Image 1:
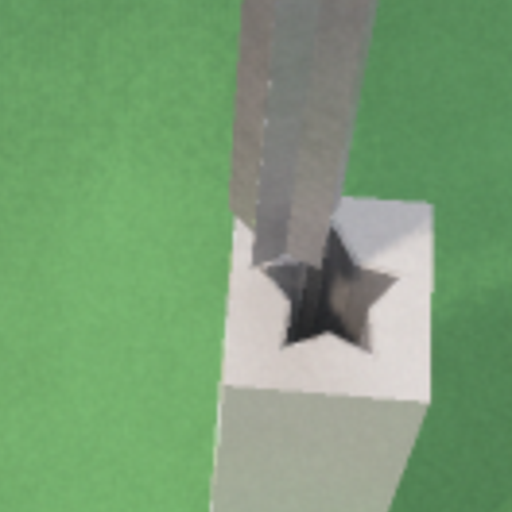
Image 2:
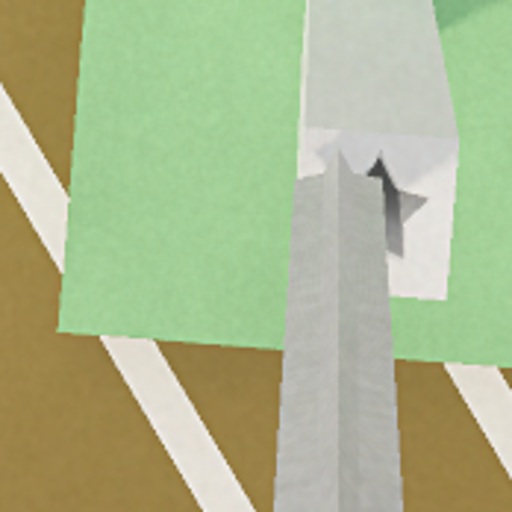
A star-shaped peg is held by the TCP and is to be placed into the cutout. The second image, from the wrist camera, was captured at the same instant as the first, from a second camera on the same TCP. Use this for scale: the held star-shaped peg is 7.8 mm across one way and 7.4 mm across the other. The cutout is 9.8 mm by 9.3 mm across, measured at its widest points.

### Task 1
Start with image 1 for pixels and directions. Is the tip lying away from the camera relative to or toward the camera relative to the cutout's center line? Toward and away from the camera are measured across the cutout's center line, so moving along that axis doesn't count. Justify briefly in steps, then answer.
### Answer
Image 1: tip at (284, 224), cutout at (330, 292)
Image 2: tip at (338, 193), cutout at (375, 213)
Let g be the gap along the axis, d the offset away from image 1's camera, and s the offset to the right in image 1
s ≈ -4.0 mm
In image 1 it looks 3.8 mm out along the axis: 0.36 g + 0.93 d + 0.04 s = 3.8
In image 2 it looks -1.8 mm out along the axis: 0.42 g - 0.88 d + 0.24 s = -1.8
Solving: g = 3.8 mm, d = 2.8 mm
Answer: away
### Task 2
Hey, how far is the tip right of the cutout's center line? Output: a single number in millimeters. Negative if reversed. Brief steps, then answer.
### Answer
Tip at (284, 224), cutout at (330, 292)
Gap along the axis ≈ 3.8 mm
Pushed straight in, it lands at (281, 244)
Its miss has a component of 57.3 px left
Scale that way ≈ 14.2 px/mm
Offset = 57.3 / 14.2 = 4.0 mm
Answer: -4.0
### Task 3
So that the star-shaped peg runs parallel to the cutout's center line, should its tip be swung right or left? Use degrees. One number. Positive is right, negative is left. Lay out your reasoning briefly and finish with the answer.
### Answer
Tip at (284, 224)
30 mm back along its center line: (310, 23)
If it were straight, that would be at (313, 24)
The difference has a component of 3.0 px left
At about 17.62 px/mm, that's 3.0 / 17.62 = 0.2 mm
Its tail end leans asin(0.2 / 30) = 0° that way
Answer: 0
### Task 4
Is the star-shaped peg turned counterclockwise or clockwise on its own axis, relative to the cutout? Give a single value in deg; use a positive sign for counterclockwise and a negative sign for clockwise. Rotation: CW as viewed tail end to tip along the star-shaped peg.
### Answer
+5
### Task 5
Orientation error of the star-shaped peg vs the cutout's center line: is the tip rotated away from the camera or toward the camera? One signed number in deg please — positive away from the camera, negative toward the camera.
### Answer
0
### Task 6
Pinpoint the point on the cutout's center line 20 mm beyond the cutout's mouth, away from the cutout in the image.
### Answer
(355, 178)
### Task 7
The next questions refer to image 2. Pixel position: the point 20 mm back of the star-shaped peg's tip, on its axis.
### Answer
(338, 310)
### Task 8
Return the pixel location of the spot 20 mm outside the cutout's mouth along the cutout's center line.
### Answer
(382, 330)
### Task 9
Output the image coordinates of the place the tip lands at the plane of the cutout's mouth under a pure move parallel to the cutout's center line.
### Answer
(338, 174)
